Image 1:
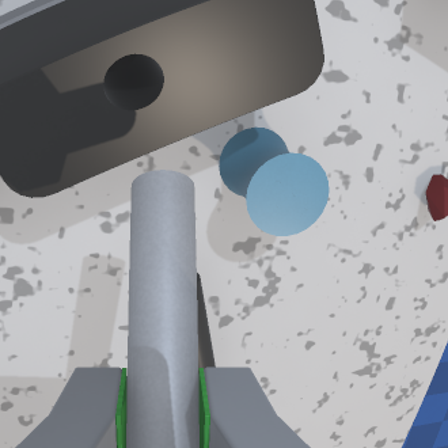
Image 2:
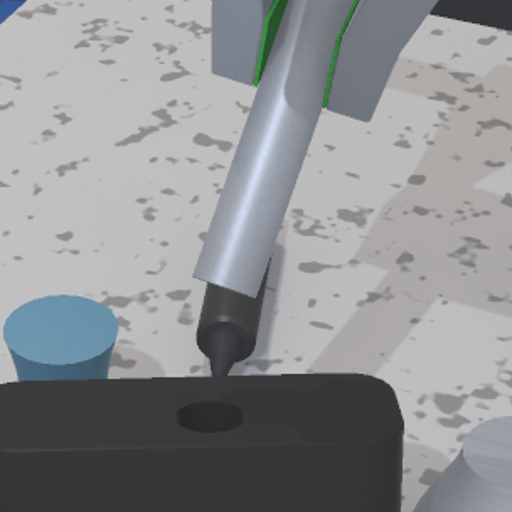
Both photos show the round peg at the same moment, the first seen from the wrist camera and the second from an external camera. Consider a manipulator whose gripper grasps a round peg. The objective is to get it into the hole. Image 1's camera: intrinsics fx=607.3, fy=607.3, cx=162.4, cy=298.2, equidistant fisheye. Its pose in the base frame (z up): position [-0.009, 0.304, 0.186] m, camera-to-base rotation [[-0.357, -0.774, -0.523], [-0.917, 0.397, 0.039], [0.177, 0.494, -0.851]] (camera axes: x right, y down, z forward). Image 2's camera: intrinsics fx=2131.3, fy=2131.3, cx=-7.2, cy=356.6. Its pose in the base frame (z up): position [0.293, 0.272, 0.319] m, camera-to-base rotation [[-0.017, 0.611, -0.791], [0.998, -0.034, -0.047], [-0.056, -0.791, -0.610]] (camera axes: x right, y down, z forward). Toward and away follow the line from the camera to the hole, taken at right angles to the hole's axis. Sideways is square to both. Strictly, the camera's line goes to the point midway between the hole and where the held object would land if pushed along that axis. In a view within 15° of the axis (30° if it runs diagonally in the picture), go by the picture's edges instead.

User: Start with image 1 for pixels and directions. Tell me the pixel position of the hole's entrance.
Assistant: (134, 82)
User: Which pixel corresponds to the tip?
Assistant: (162, 186)
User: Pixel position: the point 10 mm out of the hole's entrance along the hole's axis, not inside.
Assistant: (143, 99)
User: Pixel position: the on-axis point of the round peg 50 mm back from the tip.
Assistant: (162, 420)
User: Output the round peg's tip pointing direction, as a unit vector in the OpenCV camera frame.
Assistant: [0.00, -0.94, 0.34]
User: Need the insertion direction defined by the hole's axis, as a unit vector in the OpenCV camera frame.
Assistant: [-0.25, -0.66, 0.70]
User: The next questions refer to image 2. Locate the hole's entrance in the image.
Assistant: (210, 416)
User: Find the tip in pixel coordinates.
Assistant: (223, 287)
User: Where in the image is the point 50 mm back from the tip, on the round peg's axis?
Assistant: (305, 52)
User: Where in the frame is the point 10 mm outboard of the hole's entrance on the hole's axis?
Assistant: (210, 371)
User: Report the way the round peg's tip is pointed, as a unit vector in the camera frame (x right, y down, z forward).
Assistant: [-0.33, 0.94, 0.05]
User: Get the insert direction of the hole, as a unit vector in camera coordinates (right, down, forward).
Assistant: [0.05, 0.91, 0.41]
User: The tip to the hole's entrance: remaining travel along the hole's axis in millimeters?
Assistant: 21.6 mm
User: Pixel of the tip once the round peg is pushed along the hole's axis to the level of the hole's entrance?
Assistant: (224, 384)
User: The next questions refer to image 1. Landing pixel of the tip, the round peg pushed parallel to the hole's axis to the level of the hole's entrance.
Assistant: (140, 140)
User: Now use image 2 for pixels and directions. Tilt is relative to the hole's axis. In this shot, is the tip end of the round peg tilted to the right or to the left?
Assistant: It's tilted to the left.
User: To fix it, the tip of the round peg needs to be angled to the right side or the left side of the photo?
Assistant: It needs to be angled to the right side.
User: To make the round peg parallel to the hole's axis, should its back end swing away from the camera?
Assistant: No
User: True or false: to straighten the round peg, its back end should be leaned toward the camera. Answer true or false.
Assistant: true
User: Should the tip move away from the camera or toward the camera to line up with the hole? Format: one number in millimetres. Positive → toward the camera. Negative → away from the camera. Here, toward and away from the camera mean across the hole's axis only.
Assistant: 15.5
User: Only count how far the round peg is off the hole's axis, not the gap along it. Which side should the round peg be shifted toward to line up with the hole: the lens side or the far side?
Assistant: the lens side
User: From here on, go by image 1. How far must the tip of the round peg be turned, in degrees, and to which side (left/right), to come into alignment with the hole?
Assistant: 22.8 degrees, left
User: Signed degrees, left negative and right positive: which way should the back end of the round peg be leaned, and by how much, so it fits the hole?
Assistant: +22.8°
